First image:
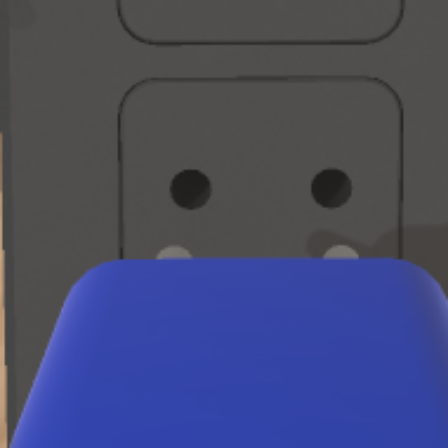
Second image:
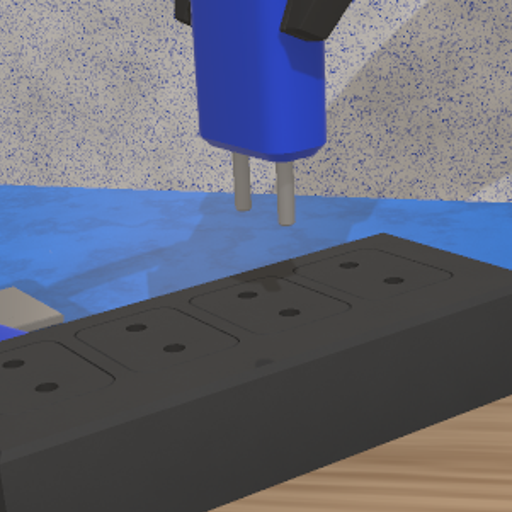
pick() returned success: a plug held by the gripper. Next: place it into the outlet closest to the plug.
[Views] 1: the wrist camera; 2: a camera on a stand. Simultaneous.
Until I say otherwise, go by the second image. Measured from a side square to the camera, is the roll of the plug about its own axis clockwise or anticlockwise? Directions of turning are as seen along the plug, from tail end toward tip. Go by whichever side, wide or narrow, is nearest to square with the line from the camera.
anticlockwise
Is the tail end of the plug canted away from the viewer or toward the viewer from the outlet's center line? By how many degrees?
0 deg
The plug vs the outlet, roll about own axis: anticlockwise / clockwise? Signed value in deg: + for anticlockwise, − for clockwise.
0
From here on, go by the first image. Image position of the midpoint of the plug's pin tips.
[257, 262]
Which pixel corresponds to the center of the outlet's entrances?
[261, 188]
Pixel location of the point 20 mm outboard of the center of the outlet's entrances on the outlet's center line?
[262, 248]
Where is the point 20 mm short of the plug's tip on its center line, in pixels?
[256, 346]
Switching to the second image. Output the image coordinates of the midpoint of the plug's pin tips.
[264, 216]
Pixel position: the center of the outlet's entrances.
[267, 303]
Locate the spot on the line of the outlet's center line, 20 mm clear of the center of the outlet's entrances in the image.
[264, 231]
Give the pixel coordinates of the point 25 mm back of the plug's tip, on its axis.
[260, 119]
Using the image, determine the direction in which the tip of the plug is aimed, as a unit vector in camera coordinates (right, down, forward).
[0.09, 0.91, 0.41]
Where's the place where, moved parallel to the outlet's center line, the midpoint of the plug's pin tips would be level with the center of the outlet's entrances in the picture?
[269, 304]
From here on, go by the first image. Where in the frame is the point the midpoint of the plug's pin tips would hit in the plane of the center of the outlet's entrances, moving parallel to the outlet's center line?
[257, 189]
